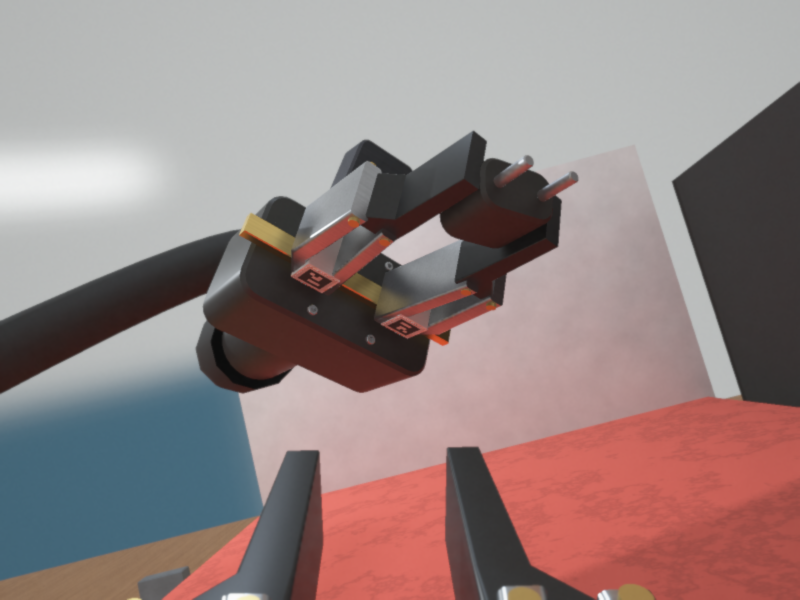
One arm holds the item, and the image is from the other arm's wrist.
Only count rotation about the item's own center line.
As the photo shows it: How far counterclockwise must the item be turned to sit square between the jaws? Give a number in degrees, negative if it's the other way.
-14

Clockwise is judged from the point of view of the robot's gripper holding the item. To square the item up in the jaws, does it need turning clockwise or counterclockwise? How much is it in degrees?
14 degrees counterclockwise

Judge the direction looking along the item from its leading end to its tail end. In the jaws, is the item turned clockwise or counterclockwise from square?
counterclockwise

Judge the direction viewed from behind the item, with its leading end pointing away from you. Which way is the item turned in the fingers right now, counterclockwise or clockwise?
clockwise
